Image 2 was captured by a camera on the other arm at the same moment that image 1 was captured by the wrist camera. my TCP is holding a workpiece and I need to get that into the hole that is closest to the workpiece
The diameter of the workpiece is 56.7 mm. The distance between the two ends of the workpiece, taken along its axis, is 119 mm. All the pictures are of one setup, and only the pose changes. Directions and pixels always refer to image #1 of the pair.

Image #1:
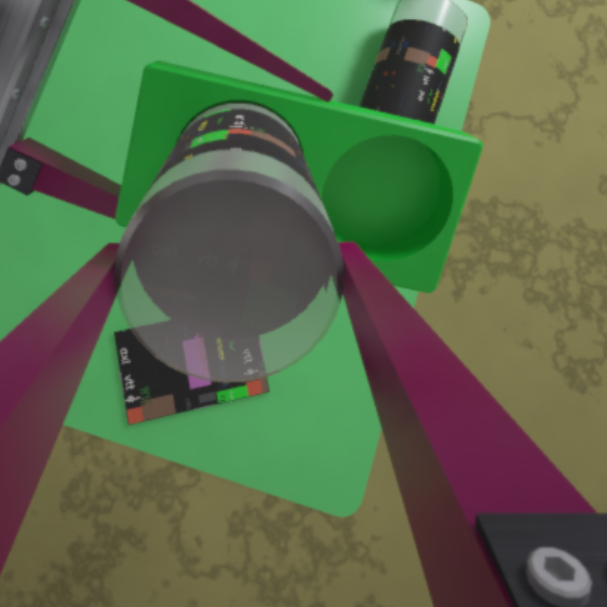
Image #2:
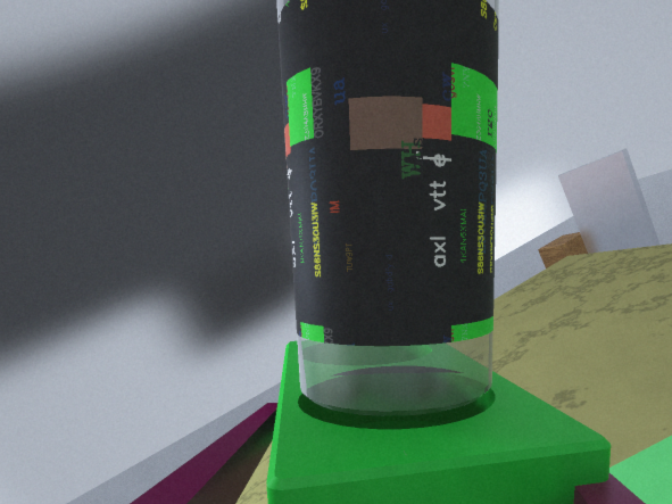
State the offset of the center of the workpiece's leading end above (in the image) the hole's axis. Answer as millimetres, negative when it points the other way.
0.0

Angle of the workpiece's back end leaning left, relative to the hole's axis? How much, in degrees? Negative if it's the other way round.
0

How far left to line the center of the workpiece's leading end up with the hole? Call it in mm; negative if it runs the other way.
0.0
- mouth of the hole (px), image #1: (238, 166)
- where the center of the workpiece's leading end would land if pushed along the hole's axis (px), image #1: (238, 166)

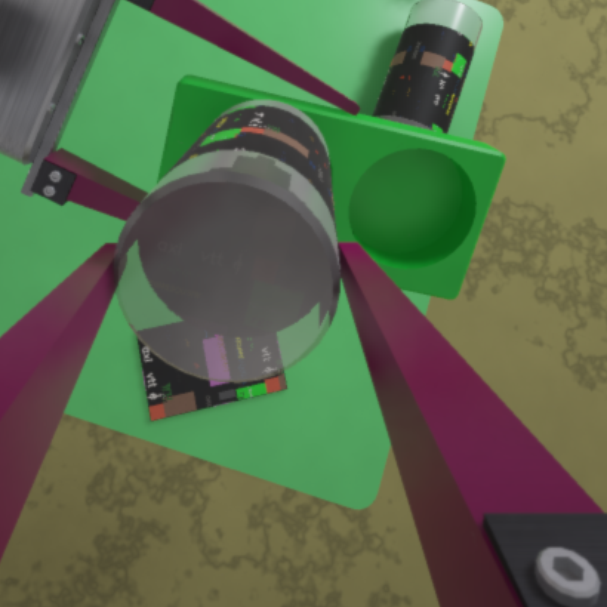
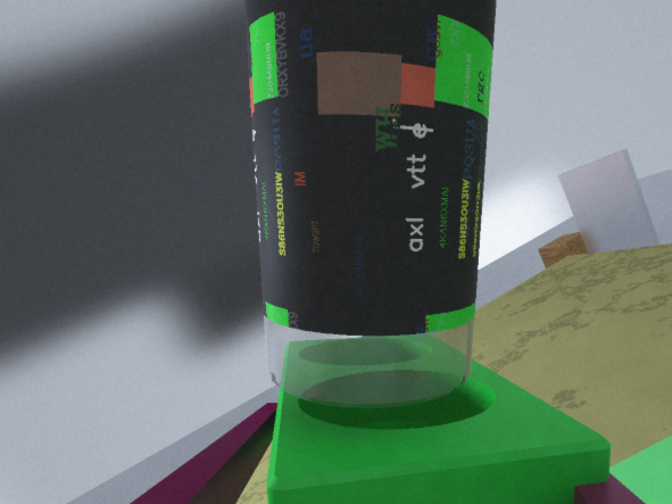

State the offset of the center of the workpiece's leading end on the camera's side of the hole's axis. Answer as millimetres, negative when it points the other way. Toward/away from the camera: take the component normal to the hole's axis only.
+9.3

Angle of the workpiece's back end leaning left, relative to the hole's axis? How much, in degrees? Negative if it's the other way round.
+6

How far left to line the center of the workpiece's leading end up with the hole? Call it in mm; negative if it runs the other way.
-1.3
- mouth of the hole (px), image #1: (268, 178)
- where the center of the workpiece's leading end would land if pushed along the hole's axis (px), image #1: (263, 158)

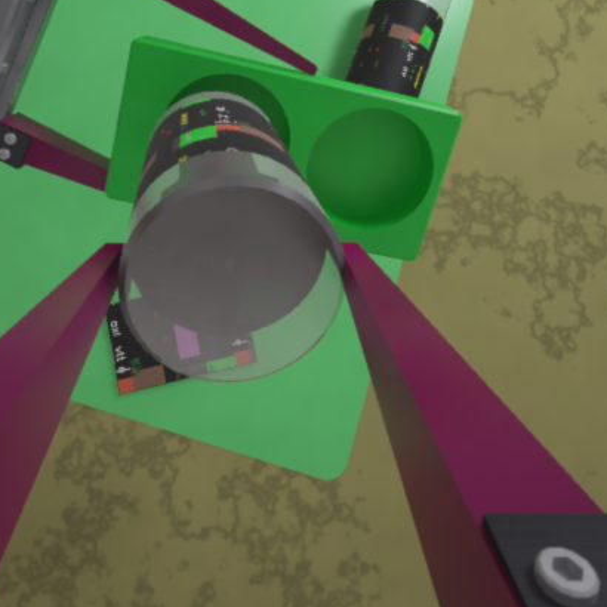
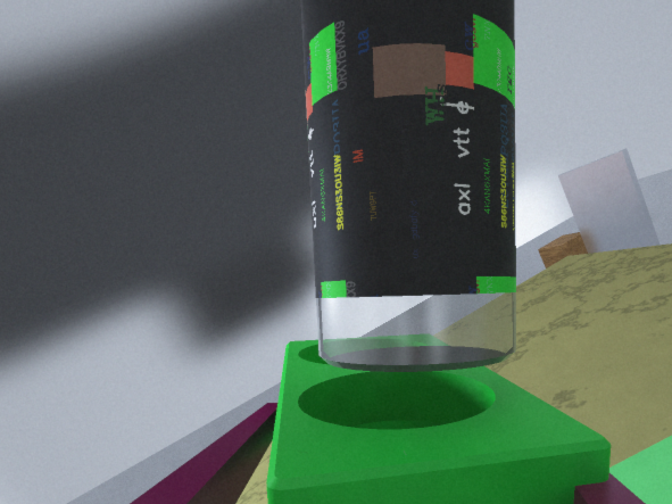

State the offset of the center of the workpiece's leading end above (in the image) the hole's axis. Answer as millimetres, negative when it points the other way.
-4.6

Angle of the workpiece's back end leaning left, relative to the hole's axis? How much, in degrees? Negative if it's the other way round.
-4

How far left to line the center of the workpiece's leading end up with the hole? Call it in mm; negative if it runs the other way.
-4.8
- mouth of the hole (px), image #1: (225, 138)
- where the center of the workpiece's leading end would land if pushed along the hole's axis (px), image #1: (214, 148)

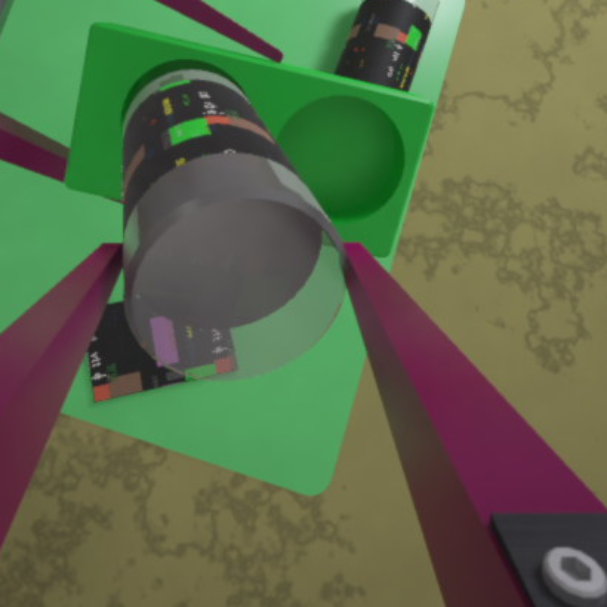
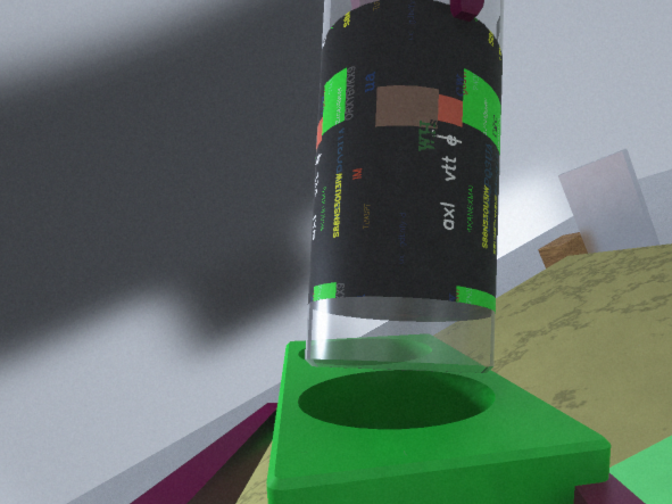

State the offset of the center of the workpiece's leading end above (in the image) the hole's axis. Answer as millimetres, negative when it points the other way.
-1.9

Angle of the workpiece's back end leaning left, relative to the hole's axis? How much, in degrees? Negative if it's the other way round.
-11

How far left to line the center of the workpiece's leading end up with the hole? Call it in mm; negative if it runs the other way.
+1.9
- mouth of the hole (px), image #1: (187, 127)
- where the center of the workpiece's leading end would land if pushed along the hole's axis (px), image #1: (191, 131)

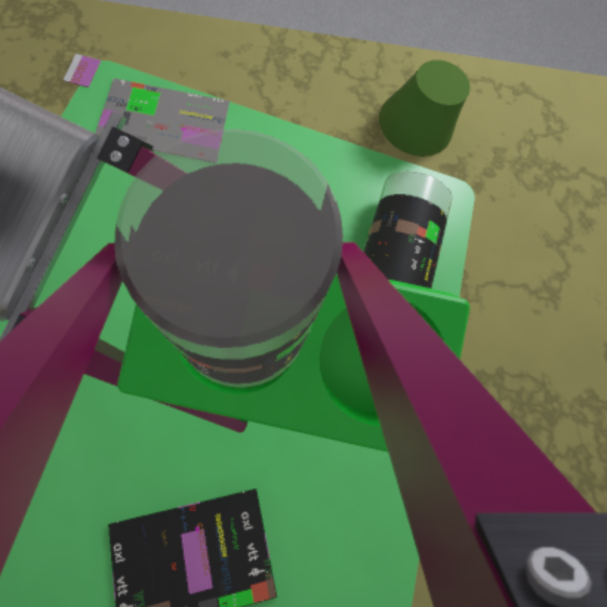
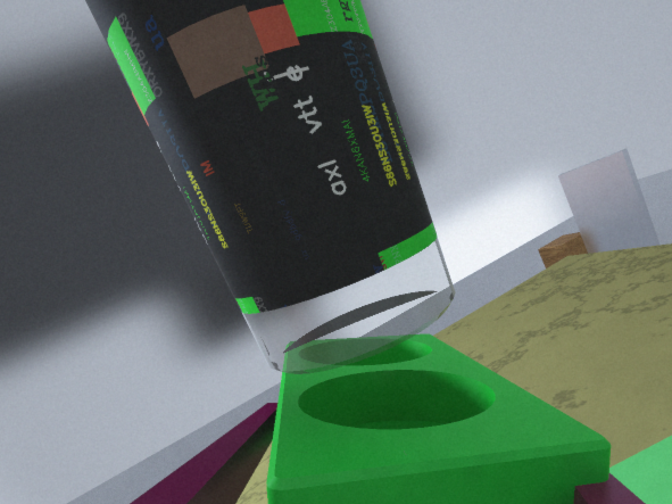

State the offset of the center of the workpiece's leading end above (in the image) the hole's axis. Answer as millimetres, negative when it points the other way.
+9.3

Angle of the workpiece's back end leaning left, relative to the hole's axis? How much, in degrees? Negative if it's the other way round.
0

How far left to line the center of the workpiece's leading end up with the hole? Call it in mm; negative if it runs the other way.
+1.9
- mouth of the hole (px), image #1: (237, 329)
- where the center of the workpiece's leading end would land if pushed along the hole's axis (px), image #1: (242, 308)

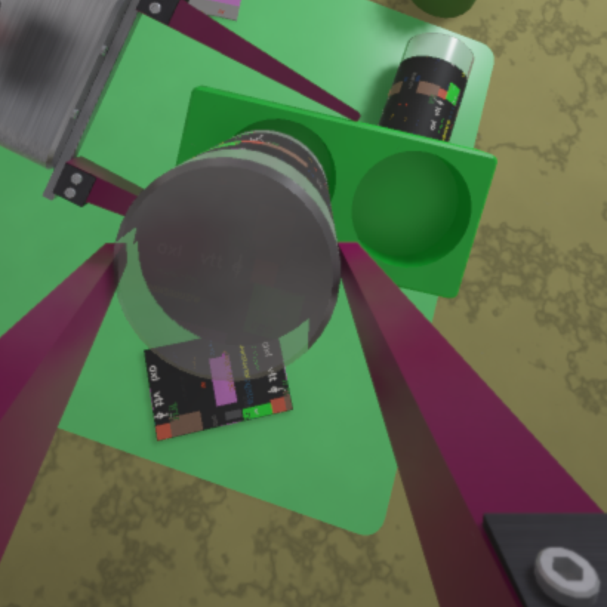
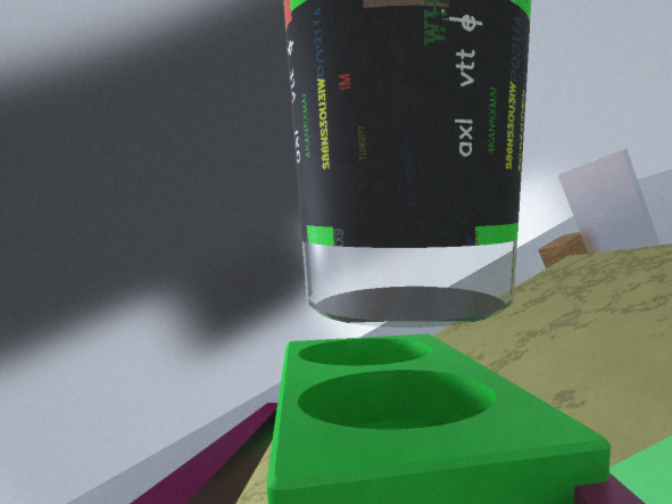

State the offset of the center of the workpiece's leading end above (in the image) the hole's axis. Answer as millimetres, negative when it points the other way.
-1.7

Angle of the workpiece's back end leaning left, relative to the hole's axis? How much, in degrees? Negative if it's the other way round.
+6

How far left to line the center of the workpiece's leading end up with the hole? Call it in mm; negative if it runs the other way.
-6.7
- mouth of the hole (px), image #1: (275, 179)
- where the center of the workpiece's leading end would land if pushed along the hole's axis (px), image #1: (262, 182)
